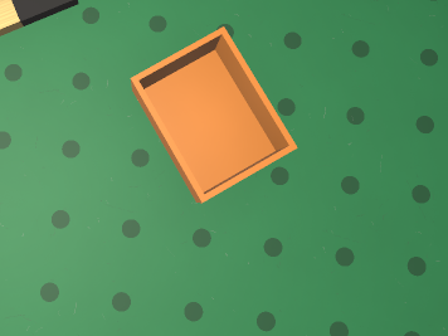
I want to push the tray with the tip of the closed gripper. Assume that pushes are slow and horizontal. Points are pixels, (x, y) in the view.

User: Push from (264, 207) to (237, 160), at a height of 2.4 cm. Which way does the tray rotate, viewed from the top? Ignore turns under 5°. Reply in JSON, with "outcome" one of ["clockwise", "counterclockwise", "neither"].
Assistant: {"outcome": "neither"}
